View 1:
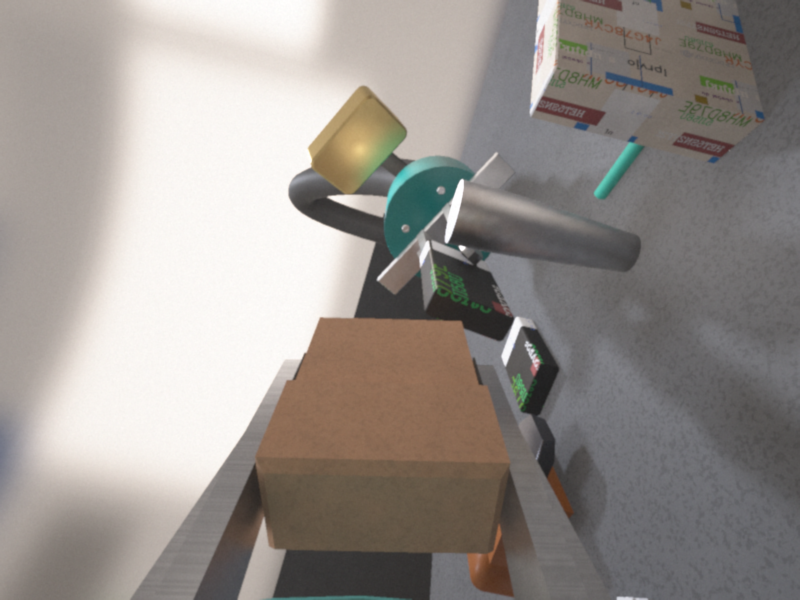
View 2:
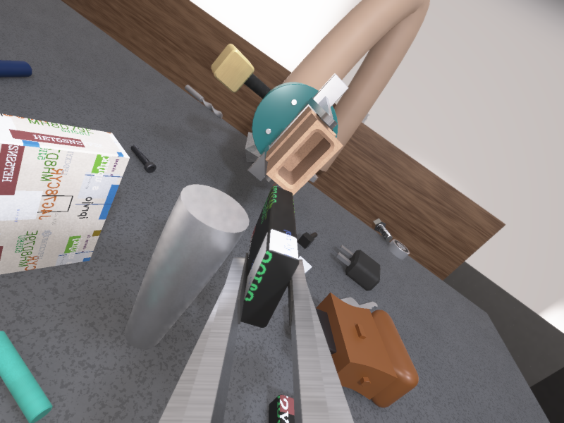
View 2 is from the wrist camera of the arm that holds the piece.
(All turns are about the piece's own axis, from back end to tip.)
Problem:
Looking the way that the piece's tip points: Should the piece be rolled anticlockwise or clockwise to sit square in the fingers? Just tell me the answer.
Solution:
anticlockwise

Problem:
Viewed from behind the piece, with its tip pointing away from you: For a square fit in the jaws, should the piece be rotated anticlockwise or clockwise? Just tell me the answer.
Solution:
anticlockwise

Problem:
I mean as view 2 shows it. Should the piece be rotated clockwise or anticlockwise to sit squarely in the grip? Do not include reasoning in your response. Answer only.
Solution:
anticlockwise

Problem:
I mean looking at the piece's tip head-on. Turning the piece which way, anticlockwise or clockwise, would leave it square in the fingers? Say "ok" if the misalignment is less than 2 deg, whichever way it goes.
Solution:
clockwise
